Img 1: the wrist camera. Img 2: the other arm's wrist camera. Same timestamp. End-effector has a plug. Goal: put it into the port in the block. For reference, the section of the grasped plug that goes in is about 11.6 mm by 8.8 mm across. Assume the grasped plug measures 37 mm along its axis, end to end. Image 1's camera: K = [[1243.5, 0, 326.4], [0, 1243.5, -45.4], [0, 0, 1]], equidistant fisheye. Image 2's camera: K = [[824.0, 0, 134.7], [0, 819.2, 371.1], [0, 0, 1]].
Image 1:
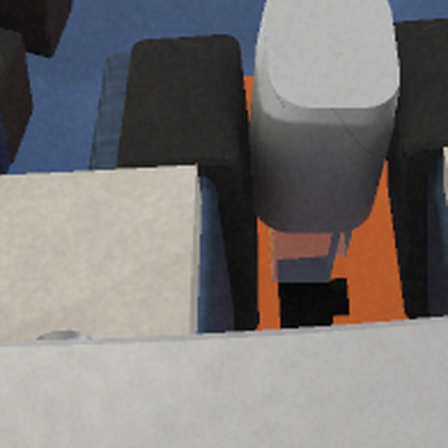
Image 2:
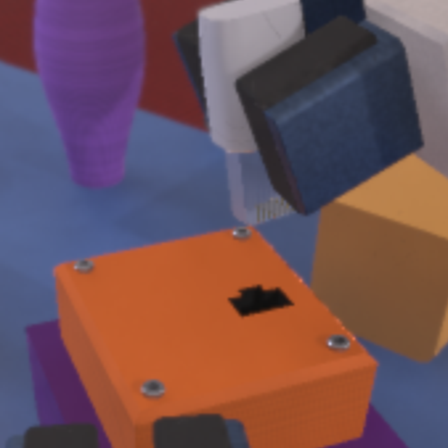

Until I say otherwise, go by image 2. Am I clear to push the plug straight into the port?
No. Tilt the plug's top 10 degrees to the right and 4 degrees toward the viewer, pivoting on its tip. Then push it straight in.
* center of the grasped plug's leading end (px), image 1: [297, 239]
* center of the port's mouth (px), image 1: [305, 299]
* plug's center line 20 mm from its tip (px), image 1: [313, 143]
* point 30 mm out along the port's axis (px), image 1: [293, 207]
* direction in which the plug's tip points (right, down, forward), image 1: [-0.10, 0.68, 0.73]
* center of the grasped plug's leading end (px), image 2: [268, 212]
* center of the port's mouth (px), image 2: [260, 301]
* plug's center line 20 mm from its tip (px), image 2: [258, 108]
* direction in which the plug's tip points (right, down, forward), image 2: [0.18, 0.81, 0.56]
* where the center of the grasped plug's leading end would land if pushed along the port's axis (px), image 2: [260, 302]
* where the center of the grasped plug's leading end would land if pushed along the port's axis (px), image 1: [304, 298]
